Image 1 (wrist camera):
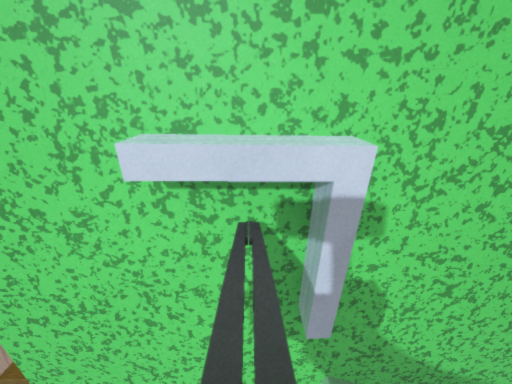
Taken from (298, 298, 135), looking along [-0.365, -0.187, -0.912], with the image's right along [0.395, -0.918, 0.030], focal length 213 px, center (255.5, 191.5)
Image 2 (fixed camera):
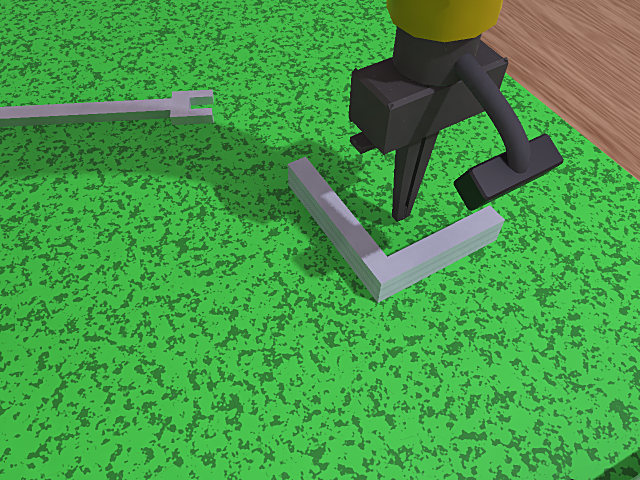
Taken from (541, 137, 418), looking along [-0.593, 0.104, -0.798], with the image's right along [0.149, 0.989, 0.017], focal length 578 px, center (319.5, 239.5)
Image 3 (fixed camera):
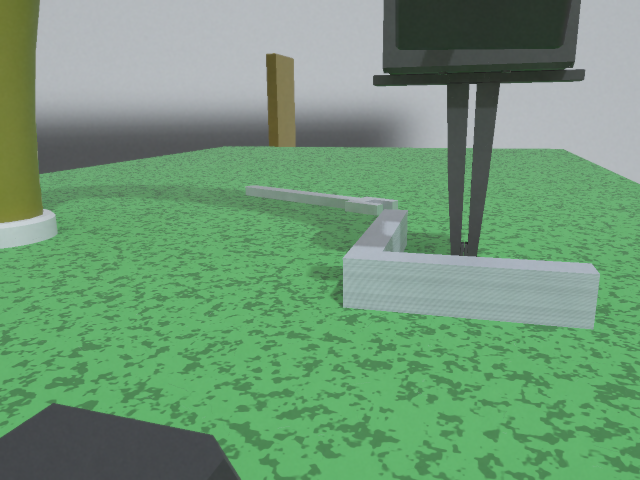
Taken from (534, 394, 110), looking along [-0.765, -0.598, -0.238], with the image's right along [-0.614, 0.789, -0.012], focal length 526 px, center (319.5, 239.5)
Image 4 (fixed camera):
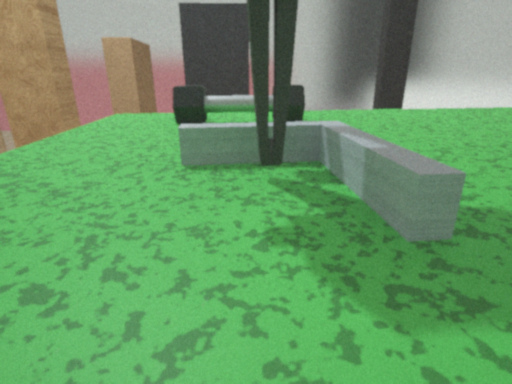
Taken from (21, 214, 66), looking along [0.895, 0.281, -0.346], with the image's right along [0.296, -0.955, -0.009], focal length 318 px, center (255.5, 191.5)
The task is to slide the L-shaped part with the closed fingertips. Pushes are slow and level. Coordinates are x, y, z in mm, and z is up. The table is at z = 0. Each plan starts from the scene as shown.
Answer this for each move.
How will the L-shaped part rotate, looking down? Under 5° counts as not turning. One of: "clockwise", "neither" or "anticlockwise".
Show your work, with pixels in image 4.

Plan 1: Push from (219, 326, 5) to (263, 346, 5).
Center of mass: (307, 152)
Path: (189, 166) to (193, 151)
Looking along the push, its line passes 84 mm left of the center of mass.
Pushing on the left turns it clockwise.
Answer: clockwise

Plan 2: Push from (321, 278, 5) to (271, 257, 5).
Center of mass: (307, 152)
Path: (285, 142) to (297, 155)
Looking along the push, its line passes 1 mm right of the center of mass.
That leaves almost no lever to turn it.
Answer: neither

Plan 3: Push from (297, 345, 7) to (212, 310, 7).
Center of mass: (307, 152)
Path: (211, 141) to (205, 167)
Looking along the push, its line passes 72 mm right of the center of mass.
Pushing on the right turns it counterclockwise.
Answer: anticlockwise

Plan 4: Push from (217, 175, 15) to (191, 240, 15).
Center of mass: (307, 152)
Path: (423, 168) to (301, 172)
Looking along the push, its line passes 50 mm left of the center of mass.
Pushing on the left turns it clockwise.
Answer: clockwise

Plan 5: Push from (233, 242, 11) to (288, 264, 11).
Center of mass: (307, 152)
Path: (309, 161) to (292, 143)
Looking along the push, its line passes 1 mm left of the center of mass.
That leaves almost no lever to turn it.
Answer: neither
